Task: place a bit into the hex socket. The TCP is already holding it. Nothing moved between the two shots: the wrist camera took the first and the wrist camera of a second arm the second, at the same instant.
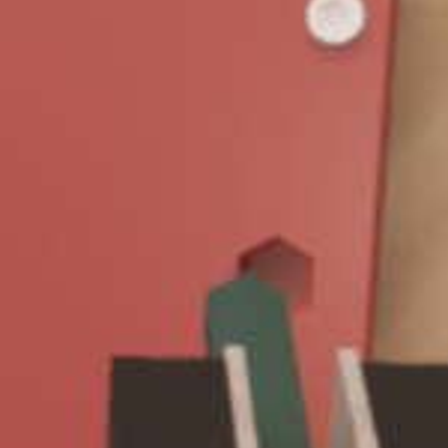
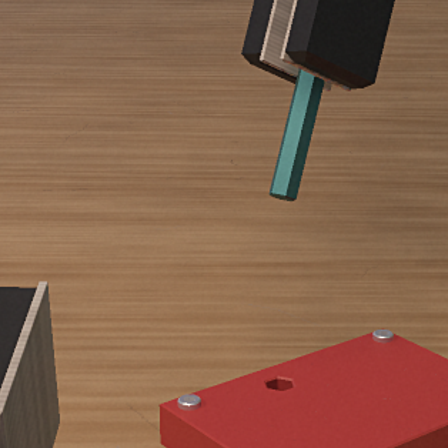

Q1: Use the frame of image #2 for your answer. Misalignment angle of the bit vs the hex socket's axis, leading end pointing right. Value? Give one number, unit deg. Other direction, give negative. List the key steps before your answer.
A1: Leading end at (282, 198)
30 mm back along its center line: (310, 80)
If it were straight, that would be at (284, 76)
The difference has a component of 26.4 px right
At about 4.14 px/mm, that's 26.4 / 4.14 = 6.4 mm
Its back end leans asin(6.4 / 30) = 12° that way, so its leading end points left
=> -12
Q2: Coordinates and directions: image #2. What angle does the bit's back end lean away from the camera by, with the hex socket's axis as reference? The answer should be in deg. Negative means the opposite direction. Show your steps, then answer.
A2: If it were straight, the bit would be seen about 72° from end-on
It's seen about 97° from end-on
Its back end leans 97 - 72 = 25° away from the camera, so its leading end points toward the camera
=> 25
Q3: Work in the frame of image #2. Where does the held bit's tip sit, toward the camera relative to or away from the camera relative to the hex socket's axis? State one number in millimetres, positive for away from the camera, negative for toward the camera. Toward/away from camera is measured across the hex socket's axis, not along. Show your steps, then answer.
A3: Leading end at (282, 198), hex socket at (279, 383)
Gap along the axis ≈ 50.2 mm
Pushed straight in, it lands at (278, 379)
Its miss has a component of 3.7 px away from the camera
Scale that way ≈ 1.69 px/mm
Offset = 3.7 / 1.69 = 2.2 mm
=> 2.2
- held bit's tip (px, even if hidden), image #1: (243, 309)
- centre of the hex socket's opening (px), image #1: (273, 280)
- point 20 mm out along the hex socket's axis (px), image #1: (254, 285)
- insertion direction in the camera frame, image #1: [0.21, -0.11, 0.97]
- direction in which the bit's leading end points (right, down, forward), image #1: [0.02, -0.54, 0.84]
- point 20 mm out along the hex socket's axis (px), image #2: (281, 313)
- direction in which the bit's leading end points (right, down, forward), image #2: [-0.23, 0.97, 0.01]
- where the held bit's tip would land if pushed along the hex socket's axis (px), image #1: (292, 291)
